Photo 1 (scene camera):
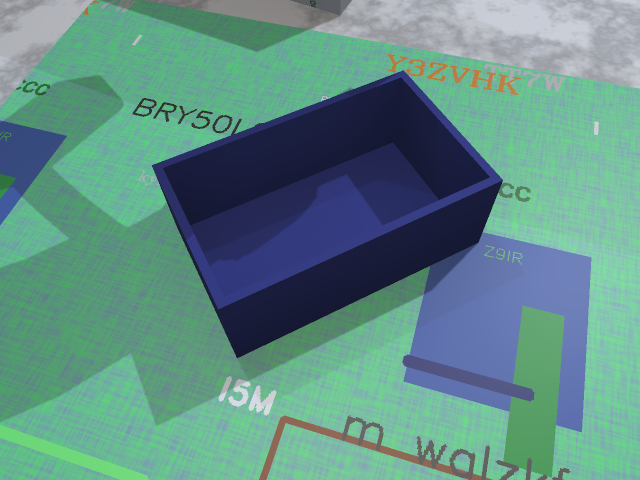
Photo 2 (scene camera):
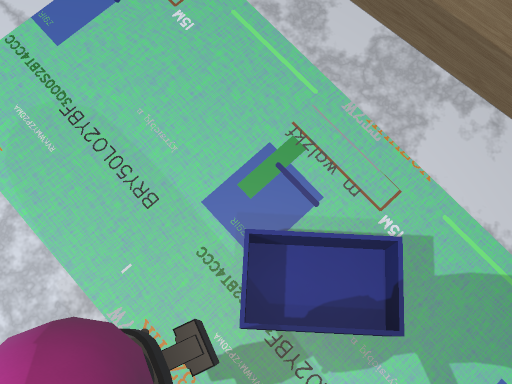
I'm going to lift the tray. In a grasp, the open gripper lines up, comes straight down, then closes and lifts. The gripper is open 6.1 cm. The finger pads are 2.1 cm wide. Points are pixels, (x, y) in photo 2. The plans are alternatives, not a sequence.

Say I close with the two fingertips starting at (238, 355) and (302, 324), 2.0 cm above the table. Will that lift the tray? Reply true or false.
false

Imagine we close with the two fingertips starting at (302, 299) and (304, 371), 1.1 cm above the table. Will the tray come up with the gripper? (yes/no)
yes

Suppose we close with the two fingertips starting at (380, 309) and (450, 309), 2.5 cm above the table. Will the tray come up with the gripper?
Yes

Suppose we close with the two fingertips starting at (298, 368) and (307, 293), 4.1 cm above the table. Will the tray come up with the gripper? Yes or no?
Yes

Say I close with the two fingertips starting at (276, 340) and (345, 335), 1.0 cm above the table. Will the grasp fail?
Yes

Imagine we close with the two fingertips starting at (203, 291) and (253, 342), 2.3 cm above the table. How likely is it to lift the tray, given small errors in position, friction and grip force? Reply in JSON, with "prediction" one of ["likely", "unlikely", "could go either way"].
{"prediction": "unlikely"}

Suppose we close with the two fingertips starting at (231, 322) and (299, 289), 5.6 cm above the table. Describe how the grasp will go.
The fingers miss it, and close on air.
